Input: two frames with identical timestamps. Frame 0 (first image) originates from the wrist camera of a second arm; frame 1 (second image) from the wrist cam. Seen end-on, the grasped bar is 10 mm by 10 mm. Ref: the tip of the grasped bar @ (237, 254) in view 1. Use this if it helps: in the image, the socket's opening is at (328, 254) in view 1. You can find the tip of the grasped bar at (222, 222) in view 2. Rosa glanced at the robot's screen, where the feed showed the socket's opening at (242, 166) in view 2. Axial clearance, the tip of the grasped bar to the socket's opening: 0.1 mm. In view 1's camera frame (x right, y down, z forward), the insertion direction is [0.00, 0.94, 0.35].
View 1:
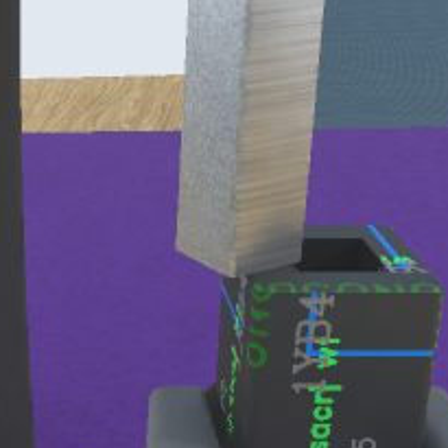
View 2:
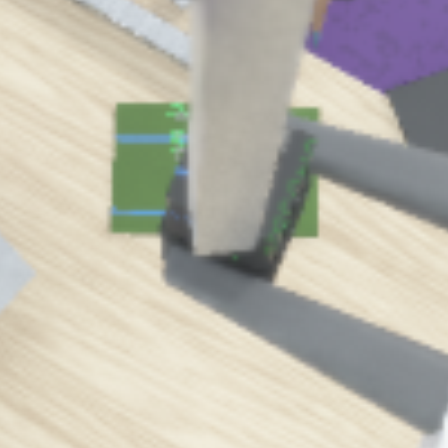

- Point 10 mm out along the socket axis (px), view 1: (336, 166)
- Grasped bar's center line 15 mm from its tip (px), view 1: (246, 121)
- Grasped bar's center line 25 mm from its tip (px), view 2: (227, 176)
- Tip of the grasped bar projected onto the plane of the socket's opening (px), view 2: (222, 222)
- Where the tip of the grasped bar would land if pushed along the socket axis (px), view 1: (237, 255)
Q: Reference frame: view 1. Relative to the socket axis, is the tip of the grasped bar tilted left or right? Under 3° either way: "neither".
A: neither
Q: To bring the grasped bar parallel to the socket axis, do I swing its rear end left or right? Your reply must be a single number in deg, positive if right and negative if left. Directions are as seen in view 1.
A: 0
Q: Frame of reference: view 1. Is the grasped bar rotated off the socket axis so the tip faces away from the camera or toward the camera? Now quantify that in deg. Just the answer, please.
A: 0°
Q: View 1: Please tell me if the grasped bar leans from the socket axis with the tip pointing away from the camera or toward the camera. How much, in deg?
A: 0°
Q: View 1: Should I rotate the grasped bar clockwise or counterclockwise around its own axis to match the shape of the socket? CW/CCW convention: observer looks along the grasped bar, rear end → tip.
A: Clockwise
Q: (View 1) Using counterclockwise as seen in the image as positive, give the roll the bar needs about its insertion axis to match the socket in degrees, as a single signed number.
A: -29
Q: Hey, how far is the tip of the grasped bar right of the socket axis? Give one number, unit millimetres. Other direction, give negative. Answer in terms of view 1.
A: -10
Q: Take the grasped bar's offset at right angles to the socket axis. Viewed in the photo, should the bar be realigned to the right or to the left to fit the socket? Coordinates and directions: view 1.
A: Right
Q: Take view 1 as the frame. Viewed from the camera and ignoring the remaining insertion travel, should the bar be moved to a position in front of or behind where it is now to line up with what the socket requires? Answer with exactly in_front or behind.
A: behind
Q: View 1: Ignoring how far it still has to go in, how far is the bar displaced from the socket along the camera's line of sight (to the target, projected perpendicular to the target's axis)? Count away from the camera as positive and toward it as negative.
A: -3 mm
